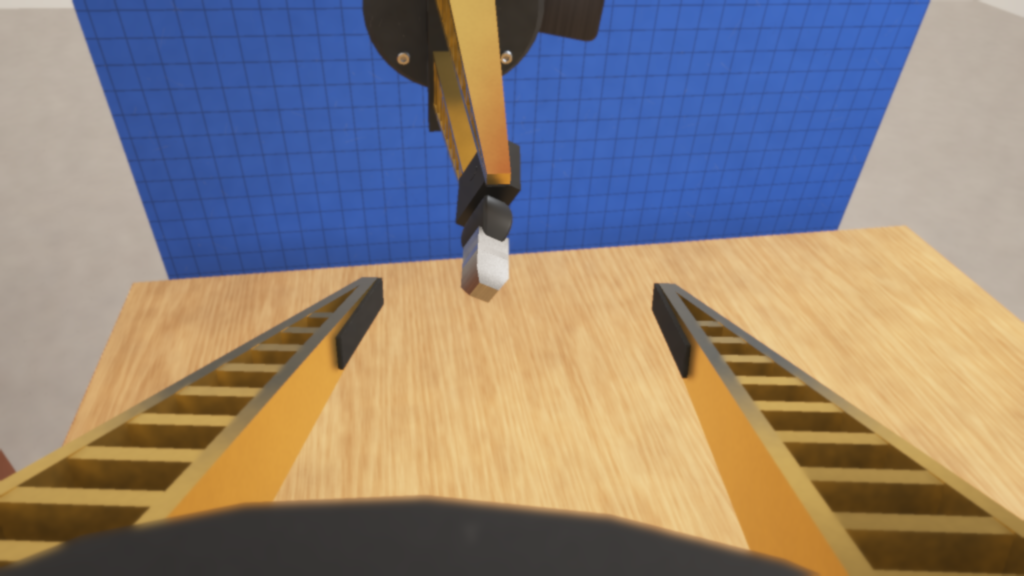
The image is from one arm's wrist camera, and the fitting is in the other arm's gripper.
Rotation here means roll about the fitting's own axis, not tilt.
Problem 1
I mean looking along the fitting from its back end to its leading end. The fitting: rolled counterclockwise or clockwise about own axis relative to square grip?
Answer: counterclockwise
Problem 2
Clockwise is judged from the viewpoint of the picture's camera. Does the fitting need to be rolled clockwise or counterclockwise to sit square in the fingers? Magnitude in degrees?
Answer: 26° counterclockwise
